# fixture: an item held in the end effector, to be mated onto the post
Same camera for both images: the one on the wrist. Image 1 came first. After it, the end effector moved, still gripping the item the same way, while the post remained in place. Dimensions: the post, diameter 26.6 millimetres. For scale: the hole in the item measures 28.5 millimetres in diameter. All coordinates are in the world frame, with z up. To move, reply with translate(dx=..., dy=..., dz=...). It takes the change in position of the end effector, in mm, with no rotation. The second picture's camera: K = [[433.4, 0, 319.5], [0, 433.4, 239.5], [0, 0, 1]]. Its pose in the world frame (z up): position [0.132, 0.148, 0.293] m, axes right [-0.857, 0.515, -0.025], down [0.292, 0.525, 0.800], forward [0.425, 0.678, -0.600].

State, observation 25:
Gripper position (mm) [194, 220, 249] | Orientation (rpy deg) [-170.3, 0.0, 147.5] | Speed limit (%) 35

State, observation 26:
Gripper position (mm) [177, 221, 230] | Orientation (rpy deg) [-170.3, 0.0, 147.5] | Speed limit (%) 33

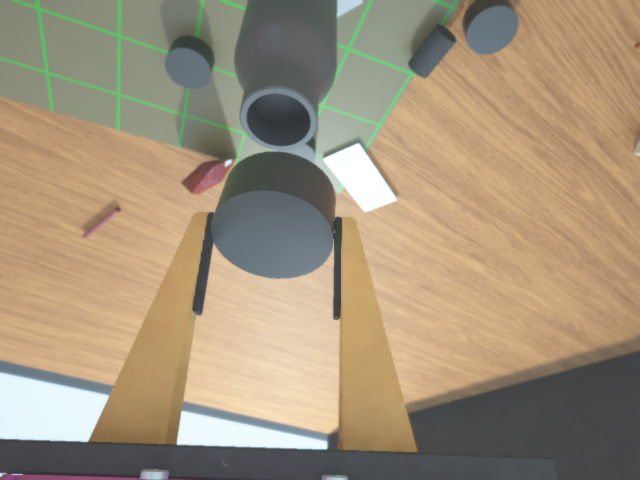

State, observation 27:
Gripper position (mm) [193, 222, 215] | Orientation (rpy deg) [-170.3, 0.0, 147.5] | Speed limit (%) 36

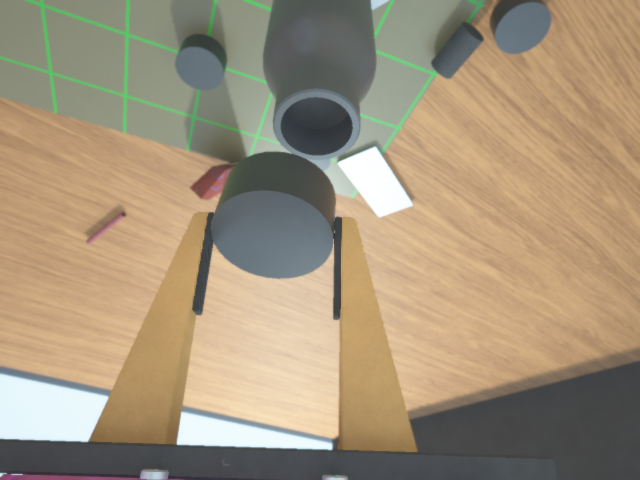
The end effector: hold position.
translate(dx=0, dy=0, dz=0)
